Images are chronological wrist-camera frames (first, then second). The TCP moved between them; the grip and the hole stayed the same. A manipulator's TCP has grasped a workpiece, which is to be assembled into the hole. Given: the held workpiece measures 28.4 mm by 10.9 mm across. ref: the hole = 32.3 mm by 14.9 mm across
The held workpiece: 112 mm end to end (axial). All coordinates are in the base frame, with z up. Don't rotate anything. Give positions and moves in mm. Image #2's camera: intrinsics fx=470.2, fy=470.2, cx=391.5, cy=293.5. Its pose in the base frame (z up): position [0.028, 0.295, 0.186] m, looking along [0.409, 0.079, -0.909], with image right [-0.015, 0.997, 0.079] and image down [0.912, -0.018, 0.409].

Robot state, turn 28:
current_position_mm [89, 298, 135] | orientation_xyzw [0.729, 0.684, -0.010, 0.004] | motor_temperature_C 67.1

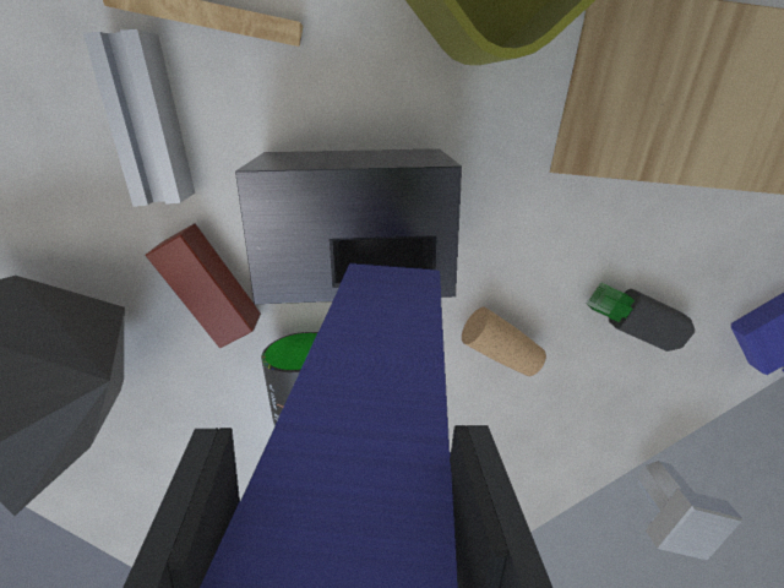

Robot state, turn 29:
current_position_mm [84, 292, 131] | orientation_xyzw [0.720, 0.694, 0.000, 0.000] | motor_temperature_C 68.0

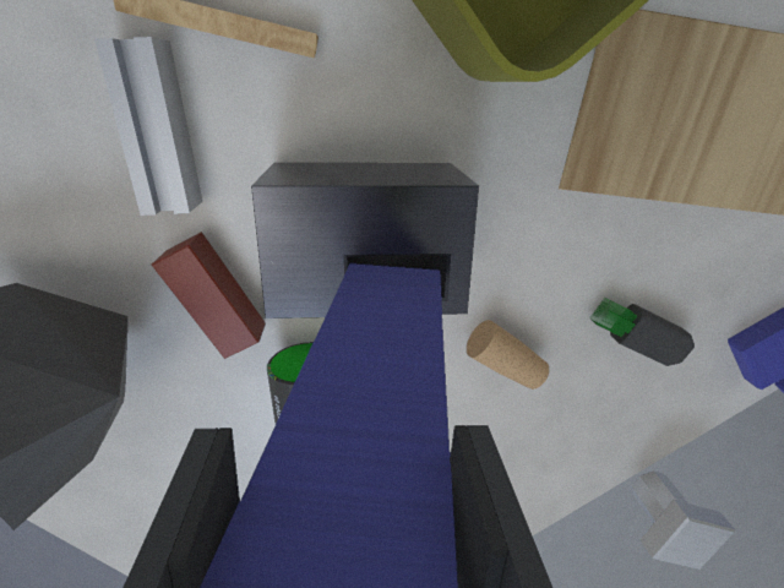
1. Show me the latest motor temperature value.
68.0 C
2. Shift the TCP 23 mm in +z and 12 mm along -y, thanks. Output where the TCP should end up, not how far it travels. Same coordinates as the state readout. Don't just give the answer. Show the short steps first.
Now at [84, 292, 131]
Move by [0, -12, 23]
x: 84 + 0 = 84
y: 292 - 12 = 280
z: 131 + 23 = 154
Final answer: [84, 280, 154]
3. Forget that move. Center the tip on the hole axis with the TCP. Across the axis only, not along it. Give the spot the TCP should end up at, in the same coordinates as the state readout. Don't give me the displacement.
[84, 293, 131]
